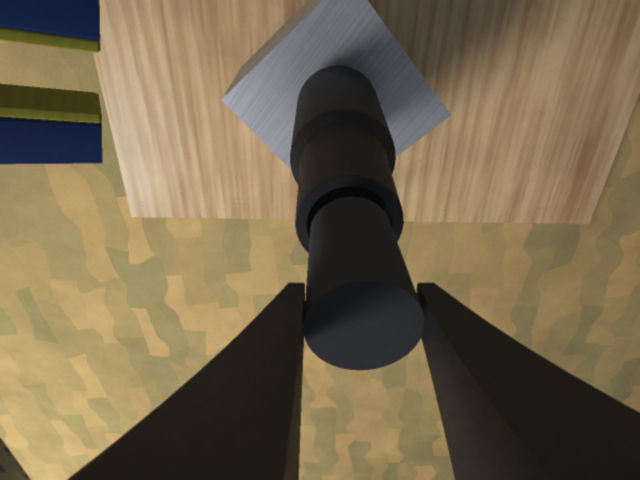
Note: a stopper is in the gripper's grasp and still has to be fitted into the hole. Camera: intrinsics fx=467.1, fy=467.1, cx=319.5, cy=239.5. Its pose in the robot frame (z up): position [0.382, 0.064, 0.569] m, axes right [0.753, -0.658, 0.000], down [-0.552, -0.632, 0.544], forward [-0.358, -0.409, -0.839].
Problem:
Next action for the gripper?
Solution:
It's lined up and straight, so slide it straight in.
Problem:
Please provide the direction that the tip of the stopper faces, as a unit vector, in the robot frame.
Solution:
[-0.02, 0.01, -1.00]
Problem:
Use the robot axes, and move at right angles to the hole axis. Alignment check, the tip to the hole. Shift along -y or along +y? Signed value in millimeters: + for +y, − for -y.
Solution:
0
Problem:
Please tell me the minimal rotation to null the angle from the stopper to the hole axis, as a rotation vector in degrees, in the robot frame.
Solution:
[-1, -1, 0]
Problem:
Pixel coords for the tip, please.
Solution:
[350, 232]
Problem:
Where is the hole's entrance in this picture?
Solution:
[349, 225]
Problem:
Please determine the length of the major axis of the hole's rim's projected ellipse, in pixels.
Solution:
86
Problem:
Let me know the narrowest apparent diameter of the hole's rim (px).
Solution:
73
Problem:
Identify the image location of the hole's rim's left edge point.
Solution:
[306, 229]
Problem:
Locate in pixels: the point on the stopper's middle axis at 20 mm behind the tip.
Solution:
[356, 273]
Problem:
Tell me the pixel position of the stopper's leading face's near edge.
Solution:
[346, 196]
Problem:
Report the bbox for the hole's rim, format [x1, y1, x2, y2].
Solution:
[306, 186, 392, 259]
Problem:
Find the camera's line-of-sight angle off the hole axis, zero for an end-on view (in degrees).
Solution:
31
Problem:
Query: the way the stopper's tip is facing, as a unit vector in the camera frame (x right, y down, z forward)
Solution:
[-0.02, -0.54, 0.84]
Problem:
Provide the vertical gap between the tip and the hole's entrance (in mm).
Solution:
4
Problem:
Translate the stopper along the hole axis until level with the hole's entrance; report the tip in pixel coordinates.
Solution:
[349, 224]
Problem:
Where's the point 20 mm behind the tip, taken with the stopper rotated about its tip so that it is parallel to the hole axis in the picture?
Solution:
[354, 273]
